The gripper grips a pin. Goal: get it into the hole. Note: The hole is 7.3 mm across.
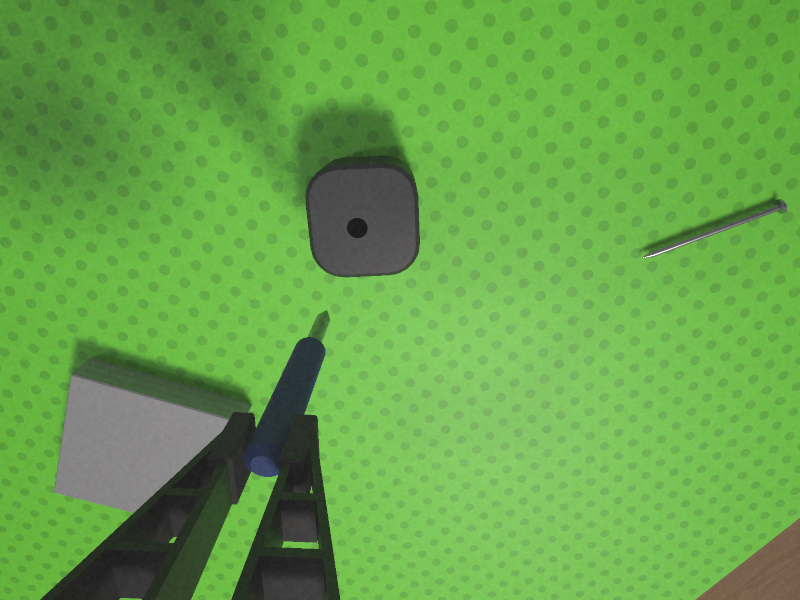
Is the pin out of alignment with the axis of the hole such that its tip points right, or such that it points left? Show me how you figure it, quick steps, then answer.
Tip at (326, 311)
50 mm back along its center line: (295, 387)
If it were straight, that would be at (302, 381)
The difference has a component of 5.4 px left
At about 3.89 px/mm, that's 5.4 / 3.89 = 1.4 mm
Its tail end leans asin(1.4 / 50) = 2° that way, so its tip points right
Final answer: Right
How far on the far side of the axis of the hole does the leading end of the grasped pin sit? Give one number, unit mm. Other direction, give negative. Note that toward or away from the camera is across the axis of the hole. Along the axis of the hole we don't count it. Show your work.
Tip at (326, 311), hole at (357, 228)
Gap along the axis ≈ 10.2 mm
Pushed straight in, it lands at (330, 300)
Its miss has a component of 77.6 px to the far side
Scale that way ≈ 2.67 px/mm
Offset = 77.6 / 2.67 = 29.1 mm
Final answer: 29.1
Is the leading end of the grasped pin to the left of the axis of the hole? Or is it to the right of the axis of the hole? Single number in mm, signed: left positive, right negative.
1.1
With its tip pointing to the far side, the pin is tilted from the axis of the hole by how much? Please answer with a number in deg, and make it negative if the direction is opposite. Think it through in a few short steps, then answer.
If it were straight, the pin would be seen about 23° from end-on
It's seen about 25° from end-on
Its tail end leans 25 - 23 = 2° to the far side, so its tip points to the near side
Final answer: -2
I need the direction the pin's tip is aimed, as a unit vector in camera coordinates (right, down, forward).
[0.03, -0.38, 0.92]
